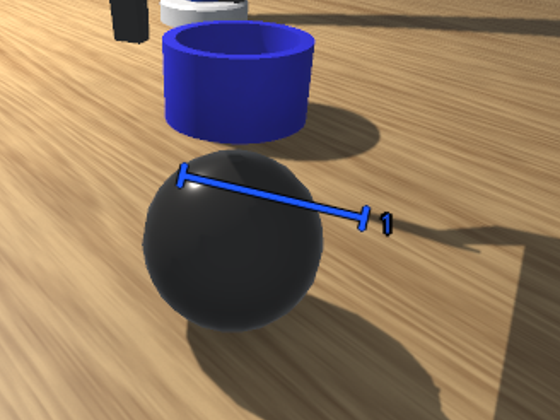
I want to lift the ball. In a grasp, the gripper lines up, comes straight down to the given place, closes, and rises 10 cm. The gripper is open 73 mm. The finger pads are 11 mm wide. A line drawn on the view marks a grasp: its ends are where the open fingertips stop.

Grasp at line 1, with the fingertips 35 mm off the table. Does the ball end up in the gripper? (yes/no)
no
